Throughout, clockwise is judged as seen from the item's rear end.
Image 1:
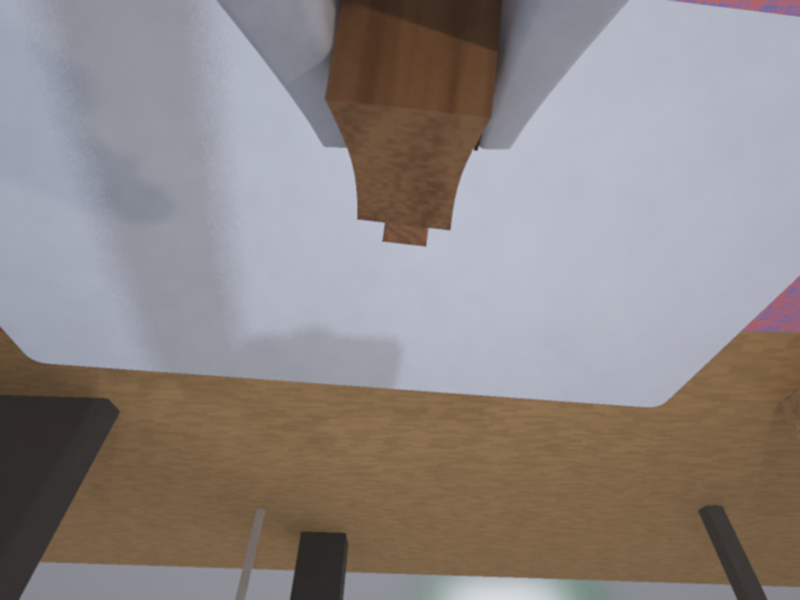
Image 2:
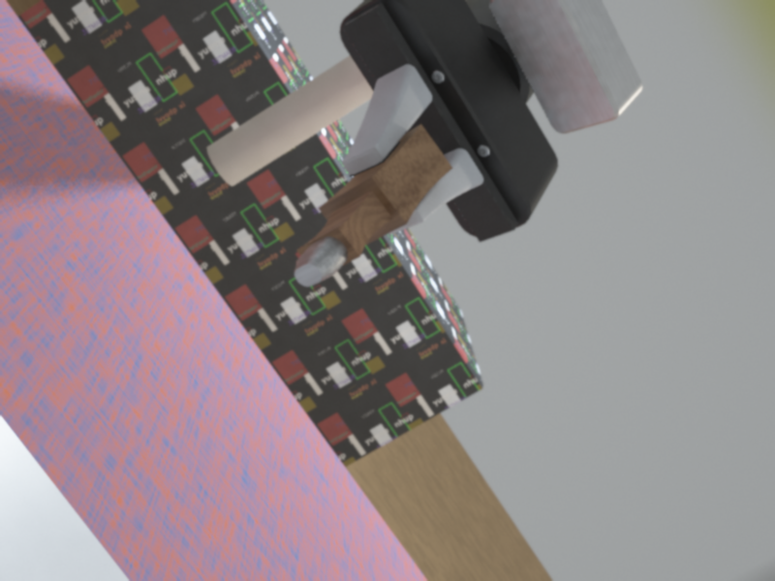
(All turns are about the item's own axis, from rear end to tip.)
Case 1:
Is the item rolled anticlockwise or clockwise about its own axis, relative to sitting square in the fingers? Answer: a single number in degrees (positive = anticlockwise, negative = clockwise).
-5
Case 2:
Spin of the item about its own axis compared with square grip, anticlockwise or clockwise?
Clockwise
